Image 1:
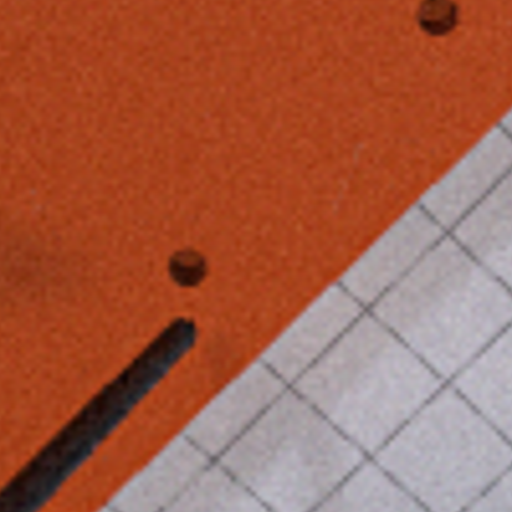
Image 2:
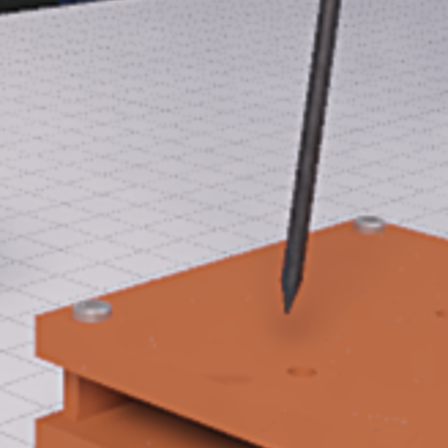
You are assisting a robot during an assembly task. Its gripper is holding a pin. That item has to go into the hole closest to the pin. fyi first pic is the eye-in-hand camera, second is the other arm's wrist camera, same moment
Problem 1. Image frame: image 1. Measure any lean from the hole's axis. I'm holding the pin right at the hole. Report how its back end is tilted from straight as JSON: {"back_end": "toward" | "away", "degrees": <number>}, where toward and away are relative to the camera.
{"back_end": "toward", "degrees": 5}
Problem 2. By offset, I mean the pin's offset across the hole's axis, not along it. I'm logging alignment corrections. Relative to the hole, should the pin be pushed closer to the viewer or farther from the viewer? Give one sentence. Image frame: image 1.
It should be pushed closer to the viewer.
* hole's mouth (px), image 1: (187, 267)
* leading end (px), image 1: (192, 322)
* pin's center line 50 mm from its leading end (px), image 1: (17, 502)
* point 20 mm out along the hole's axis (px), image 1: (182, 346)
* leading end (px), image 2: (286, 314)
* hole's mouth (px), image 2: (301, 371)
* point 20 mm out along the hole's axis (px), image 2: (309, 222)
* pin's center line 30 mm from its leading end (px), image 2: (319, 78)
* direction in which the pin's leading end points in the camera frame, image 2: [-0.14, 0.99, 0.08]
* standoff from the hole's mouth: 8 mm
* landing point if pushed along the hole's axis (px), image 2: (283, 373)
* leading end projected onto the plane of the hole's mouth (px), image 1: (194, 292)
